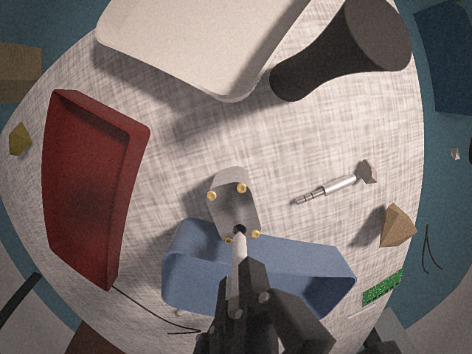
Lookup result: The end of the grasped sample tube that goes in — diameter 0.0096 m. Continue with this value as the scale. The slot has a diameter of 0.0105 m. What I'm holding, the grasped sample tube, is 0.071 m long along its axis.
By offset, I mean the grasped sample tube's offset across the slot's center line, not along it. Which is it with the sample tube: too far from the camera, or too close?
Too far from the camera, 2.4 mm.

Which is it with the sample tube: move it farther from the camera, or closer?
Move it closer to the camera, 2.4 mm.
